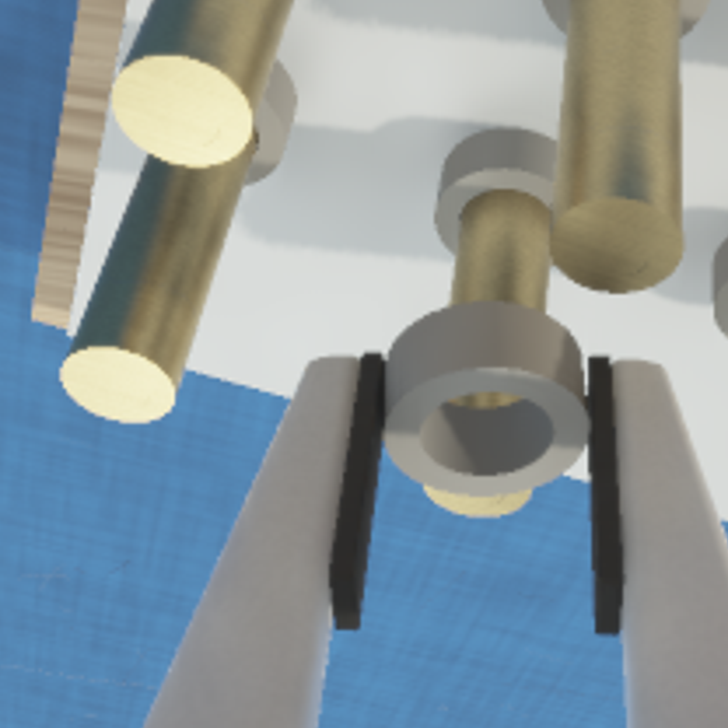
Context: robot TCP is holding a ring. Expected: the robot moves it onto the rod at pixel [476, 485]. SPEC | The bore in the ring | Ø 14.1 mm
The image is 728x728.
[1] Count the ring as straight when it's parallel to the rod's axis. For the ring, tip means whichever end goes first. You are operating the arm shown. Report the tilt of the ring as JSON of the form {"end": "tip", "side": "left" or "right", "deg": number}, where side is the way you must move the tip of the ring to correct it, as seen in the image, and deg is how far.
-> {"end": "tip", "side": "right", "deg": 7}
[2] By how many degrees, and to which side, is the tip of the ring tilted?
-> 7° to the left
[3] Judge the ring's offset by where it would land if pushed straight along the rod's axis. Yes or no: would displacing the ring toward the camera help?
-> No
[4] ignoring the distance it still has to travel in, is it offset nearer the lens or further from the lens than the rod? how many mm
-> nearer the lens, 25 mm
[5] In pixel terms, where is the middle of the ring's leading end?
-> (484, 367)
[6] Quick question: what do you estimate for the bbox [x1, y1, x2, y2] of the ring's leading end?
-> [385, 299, 582, 428]
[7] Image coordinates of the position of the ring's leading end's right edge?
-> (581, 369)
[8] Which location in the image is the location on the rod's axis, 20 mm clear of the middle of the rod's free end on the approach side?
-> (459, 629)
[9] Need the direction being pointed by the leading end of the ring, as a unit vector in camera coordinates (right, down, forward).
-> [-0.03, -0.70, 0.72]
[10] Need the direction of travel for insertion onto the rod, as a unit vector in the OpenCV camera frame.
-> [0.09, -0.70, 0.71]
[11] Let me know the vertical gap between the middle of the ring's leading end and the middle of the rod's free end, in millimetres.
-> 2
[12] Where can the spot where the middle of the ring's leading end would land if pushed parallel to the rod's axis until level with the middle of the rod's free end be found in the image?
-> (485, 350)
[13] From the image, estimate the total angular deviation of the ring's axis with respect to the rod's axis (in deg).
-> 7
